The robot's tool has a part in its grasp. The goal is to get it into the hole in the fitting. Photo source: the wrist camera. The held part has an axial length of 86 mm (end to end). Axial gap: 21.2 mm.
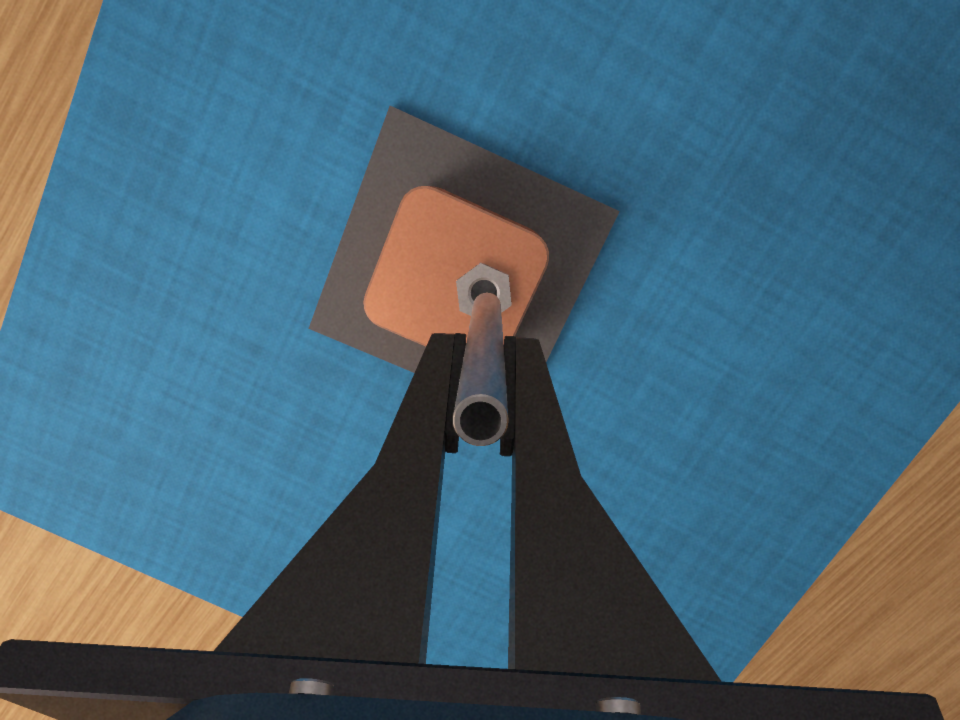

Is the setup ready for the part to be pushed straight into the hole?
Not yet. Shift the part 1.2 mm left. Then push it straight in.
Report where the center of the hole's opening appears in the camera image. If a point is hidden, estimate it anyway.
[483, 293]
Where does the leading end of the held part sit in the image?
[487, 306]
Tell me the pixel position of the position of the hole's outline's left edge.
[470, 293]
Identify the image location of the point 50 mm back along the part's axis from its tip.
[484, 353]
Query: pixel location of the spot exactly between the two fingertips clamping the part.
[484, 344]
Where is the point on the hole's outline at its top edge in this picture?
[483, 280]
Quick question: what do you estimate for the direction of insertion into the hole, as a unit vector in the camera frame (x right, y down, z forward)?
[0.02, -0.27, 0.96]
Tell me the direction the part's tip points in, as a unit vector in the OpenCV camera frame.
[0.02, -0.27, 0.96]
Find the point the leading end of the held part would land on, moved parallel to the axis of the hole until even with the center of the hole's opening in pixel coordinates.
[487, 294]
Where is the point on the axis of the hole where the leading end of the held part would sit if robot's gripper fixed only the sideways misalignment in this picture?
[482, 305]
